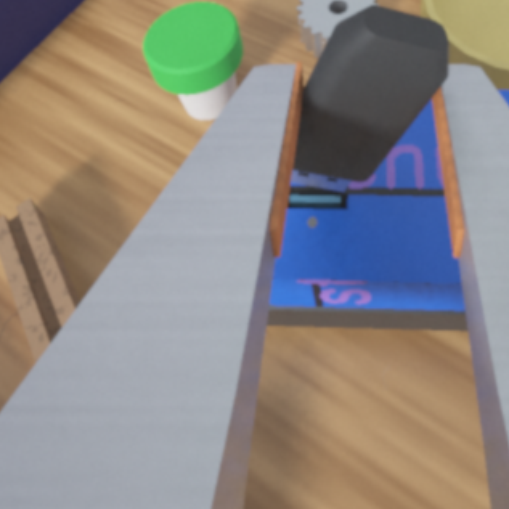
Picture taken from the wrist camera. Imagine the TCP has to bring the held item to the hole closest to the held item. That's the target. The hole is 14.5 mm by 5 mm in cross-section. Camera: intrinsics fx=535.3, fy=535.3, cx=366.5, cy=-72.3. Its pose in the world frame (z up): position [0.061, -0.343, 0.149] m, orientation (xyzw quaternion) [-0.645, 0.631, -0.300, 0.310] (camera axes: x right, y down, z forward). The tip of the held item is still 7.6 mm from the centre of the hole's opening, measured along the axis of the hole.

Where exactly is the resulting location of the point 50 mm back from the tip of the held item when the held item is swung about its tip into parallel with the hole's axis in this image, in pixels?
(290, 16)
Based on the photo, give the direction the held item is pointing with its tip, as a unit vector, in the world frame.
[-0.02, 0.36, -0.93]
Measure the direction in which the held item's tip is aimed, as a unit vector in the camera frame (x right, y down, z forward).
[-0.35, 0.73, 0.58]
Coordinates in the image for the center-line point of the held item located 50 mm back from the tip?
(406, 28)
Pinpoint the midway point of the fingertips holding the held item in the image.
(367, 74)
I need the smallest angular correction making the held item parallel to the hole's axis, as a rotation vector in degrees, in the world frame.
[-21, -1, 0]
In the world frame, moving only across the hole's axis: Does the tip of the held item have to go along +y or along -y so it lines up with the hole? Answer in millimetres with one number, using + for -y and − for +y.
0.1
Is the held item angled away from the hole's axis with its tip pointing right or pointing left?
Left
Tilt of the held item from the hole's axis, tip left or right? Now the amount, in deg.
Left, 21 deg
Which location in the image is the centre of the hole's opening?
(315, 197)
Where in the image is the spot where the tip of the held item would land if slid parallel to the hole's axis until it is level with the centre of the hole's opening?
(314, 192)
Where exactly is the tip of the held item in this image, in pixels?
(312, 176)
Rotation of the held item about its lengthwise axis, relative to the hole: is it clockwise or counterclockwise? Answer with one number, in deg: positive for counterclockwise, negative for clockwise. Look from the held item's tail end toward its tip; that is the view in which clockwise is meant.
1
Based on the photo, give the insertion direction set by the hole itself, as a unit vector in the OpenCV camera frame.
[0.00, 0.78, 0.63]
